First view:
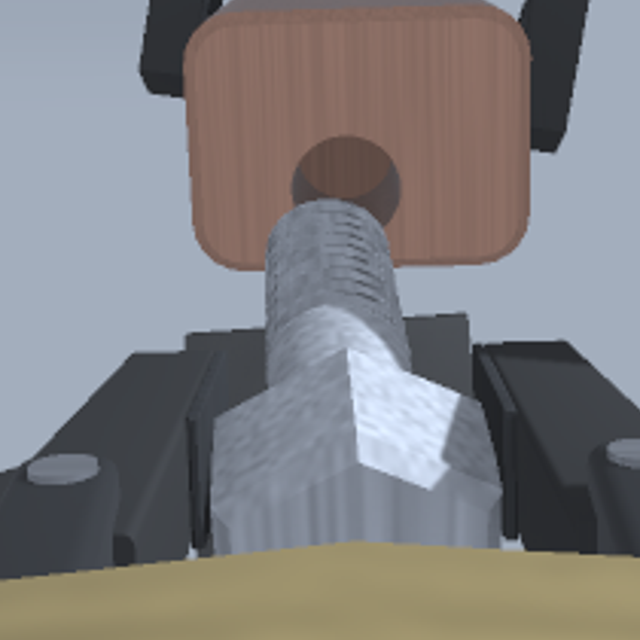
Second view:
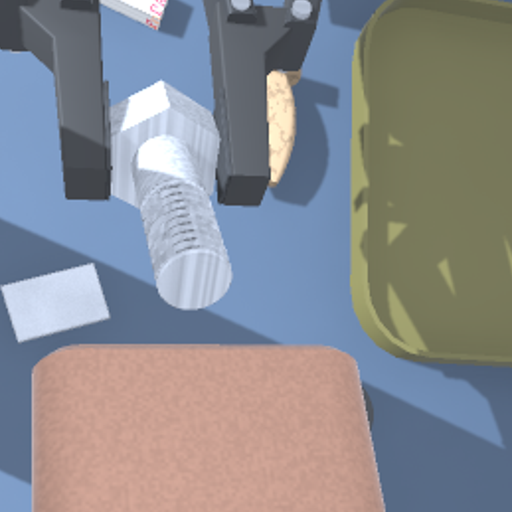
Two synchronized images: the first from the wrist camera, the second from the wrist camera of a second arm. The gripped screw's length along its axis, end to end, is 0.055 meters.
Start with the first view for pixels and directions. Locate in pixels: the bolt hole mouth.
(346, 189)
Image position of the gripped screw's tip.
(326, 250)
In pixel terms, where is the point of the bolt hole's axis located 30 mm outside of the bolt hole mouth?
(347, 243)
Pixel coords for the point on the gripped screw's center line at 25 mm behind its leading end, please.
(338, 368)
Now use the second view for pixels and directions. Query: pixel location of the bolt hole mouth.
(194, 416)
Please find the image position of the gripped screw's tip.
(195, 282)
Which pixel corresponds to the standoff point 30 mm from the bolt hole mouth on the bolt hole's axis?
(182, 280)
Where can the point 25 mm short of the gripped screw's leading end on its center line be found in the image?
(175, 208)
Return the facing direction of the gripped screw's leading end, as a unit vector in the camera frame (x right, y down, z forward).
[0.19, 0.78, -0.59]
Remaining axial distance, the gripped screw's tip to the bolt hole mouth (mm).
30.4 mm
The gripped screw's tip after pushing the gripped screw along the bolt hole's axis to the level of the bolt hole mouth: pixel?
(209, 418)
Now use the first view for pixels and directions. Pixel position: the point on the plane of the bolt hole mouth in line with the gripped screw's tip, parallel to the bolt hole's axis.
(328, 195)
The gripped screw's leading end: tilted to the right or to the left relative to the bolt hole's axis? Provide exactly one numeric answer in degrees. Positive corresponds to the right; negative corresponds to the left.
-4
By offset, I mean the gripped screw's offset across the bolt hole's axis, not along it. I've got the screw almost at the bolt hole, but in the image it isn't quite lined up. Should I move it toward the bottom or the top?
top
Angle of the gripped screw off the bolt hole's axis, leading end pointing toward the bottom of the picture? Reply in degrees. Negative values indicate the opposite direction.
-15
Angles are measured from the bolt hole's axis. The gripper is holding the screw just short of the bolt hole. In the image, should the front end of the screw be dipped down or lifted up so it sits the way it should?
down
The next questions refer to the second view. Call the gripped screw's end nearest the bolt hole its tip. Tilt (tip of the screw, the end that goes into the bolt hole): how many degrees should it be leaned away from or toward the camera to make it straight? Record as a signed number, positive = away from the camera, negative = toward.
14°
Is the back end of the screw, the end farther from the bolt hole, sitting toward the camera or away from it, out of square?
Away from it
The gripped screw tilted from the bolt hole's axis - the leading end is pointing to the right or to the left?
Right
